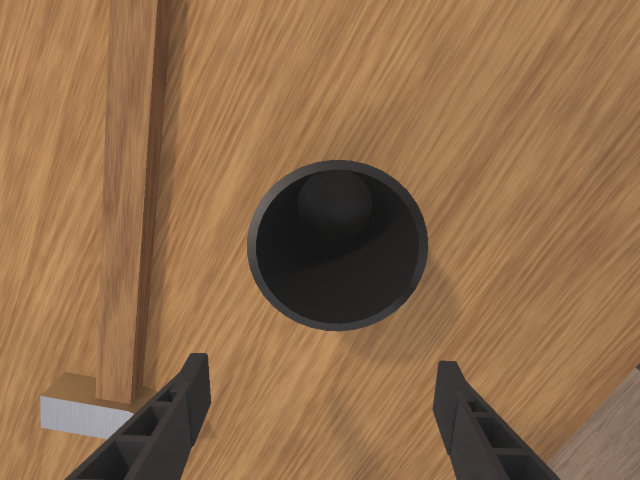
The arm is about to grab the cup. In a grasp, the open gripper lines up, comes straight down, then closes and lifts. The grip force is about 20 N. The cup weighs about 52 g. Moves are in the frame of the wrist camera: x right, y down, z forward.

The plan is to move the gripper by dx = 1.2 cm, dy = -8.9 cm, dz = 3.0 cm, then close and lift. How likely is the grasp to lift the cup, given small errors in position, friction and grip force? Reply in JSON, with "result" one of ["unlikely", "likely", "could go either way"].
{"result": "unlikely"}
